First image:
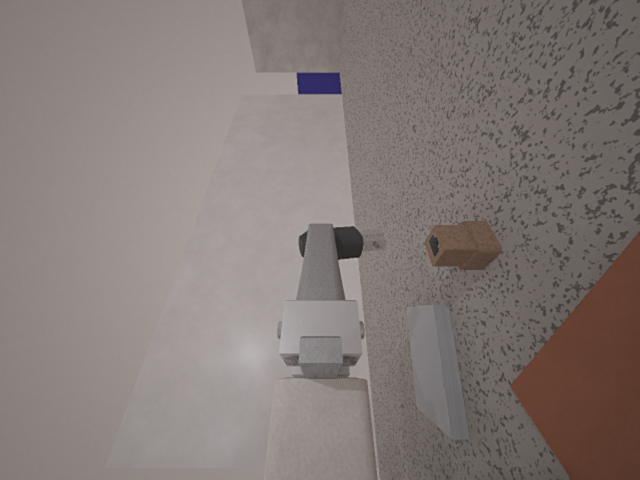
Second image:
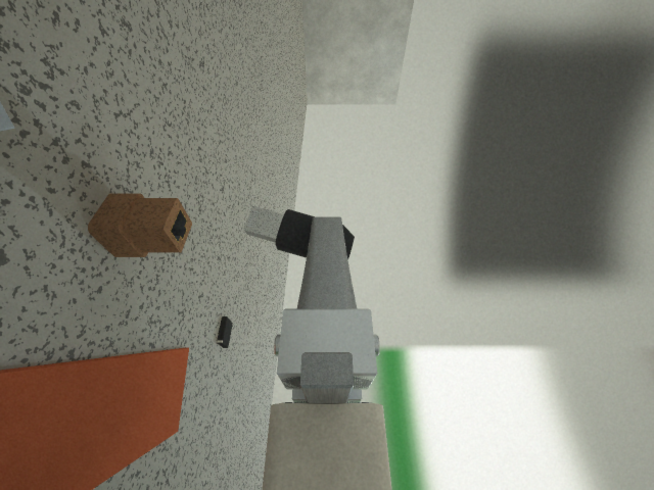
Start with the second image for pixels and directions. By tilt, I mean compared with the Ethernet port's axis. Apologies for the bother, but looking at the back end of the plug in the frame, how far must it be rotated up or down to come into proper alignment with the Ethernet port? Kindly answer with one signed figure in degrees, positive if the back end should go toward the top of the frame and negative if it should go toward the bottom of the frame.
+16°
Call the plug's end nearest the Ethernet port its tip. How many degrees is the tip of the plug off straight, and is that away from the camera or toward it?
2°, away from the camera
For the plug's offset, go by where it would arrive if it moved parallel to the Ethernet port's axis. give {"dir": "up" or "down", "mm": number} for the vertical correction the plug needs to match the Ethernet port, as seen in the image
{"dir": "down", "mm": 2.4}
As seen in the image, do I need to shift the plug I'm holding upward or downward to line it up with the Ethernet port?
downward
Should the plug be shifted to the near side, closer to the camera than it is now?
Yes
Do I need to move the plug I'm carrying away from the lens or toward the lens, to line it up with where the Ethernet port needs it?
I need to move it toward the lens.
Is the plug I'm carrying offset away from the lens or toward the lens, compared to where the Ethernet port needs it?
It's offset away from the lens.
